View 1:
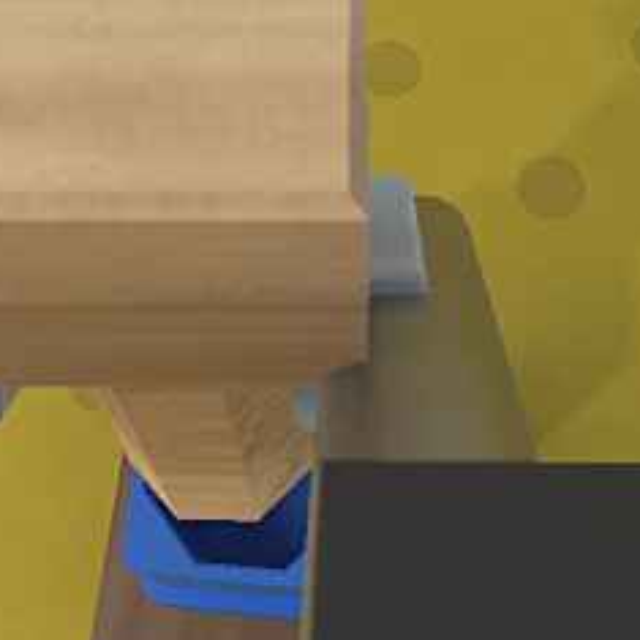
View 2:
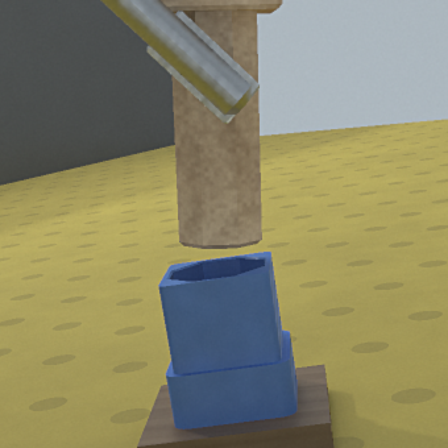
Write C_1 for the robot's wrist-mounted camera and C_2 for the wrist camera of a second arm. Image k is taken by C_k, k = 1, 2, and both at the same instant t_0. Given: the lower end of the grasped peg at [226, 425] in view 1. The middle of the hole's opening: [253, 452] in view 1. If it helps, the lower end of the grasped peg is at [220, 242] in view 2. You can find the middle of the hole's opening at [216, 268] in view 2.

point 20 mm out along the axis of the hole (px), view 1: [235, 418]
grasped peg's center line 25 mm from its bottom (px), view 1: [201, 342]
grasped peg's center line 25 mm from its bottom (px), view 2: [217, 143]
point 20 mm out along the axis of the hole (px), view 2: [204, 190]
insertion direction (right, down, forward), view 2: [0.14, 0.96, 0.24]
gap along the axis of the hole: 6.1 mm
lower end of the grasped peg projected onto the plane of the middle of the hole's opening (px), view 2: [224, 265]
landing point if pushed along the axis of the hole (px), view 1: [232, 435]
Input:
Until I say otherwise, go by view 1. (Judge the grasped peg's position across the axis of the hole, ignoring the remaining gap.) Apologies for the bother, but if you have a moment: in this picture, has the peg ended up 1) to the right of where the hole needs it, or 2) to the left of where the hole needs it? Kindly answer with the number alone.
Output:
2
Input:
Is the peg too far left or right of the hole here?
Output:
left
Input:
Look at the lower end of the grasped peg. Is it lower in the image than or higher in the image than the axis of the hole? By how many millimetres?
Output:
1.9 mm higher
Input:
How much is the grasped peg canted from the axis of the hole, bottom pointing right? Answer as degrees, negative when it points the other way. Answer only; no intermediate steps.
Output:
-1
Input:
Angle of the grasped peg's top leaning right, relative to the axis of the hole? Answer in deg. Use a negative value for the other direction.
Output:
1
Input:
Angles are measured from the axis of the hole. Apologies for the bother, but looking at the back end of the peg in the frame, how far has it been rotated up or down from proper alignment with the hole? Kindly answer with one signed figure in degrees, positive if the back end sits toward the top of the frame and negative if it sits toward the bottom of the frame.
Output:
+7°
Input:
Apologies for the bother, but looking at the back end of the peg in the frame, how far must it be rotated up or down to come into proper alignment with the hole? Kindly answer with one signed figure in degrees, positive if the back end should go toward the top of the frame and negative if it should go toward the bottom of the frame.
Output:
-7°
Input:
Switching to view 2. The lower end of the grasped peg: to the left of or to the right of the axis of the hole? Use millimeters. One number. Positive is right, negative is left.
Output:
2.0
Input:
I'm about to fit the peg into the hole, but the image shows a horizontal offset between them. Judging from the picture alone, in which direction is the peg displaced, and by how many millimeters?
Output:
Right, 2.0 mm.
